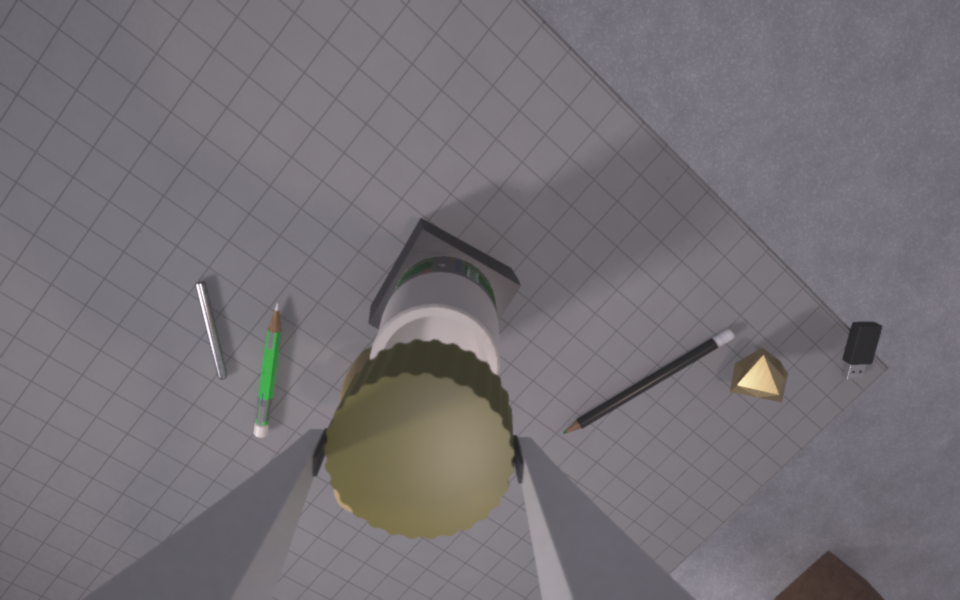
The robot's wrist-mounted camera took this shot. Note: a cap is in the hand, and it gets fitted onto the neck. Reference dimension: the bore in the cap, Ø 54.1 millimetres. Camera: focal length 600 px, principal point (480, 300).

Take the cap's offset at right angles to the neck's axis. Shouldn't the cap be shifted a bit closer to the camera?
Yes

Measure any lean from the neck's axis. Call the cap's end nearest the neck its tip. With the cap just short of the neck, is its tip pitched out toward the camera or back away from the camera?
Out toward the camera

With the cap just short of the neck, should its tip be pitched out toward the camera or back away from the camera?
Back away from the camera

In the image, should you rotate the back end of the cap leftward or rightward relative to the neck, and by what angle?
Rightward, 2°

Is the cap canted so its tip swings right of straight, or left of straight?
Right
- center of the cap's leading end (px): (428, 417)
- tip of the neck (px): (434, 367)
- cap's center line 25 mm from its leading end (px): (419, 457)
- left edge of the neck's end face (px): (372, 358)
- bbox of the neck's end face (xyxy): [372, 307, 496, 423]
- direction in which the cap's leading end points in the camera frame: [0.03, -0.31, 0.95]
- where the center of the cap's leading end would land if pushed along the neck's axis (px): (434, 375)
